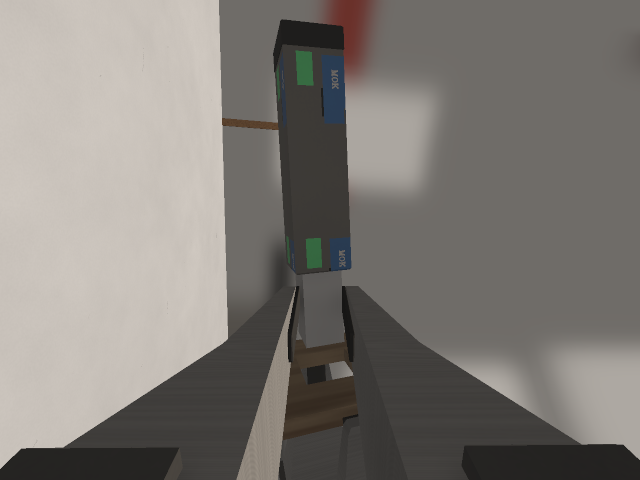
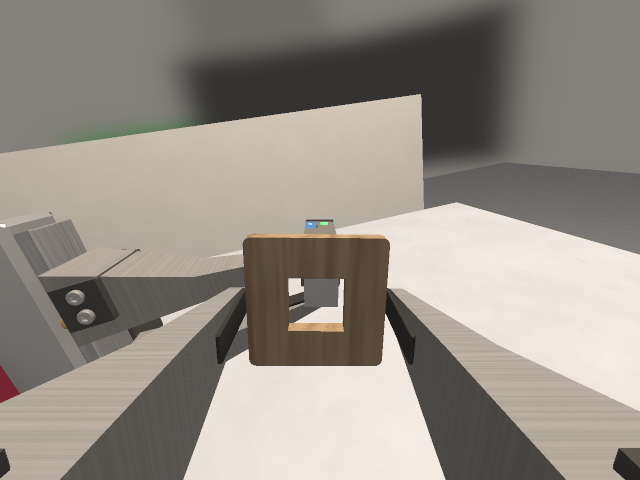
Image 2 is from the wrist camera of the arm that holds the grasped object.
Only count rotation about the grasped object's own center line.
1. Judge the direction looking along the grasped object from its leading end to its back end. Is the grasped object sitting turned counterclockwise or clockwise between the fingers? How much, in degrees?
0.0°
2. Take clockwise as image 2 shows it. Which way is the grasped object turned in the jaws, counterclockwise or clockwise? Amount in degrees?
0.0°
